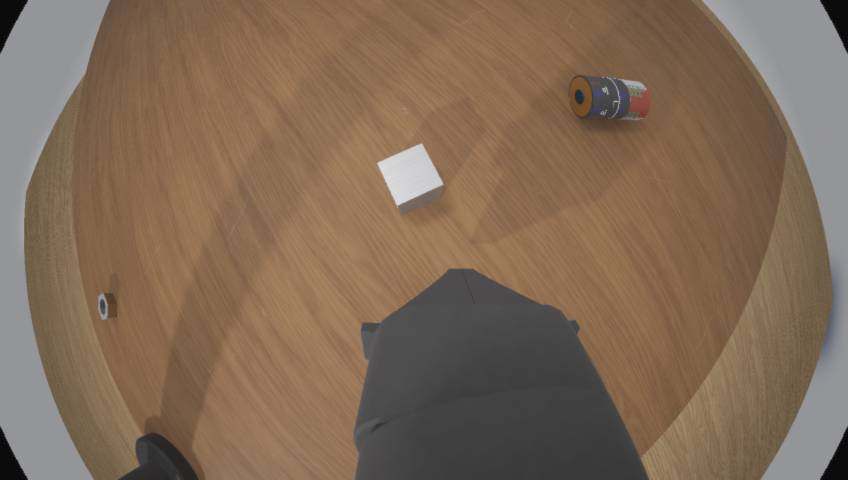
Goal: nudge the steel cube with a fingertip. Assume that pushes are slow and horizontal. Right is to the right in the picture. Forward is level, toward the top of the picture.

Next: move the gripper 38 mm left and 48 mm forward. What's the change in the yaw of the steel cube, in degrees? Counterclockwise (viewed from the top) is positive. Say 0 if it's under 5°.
-41
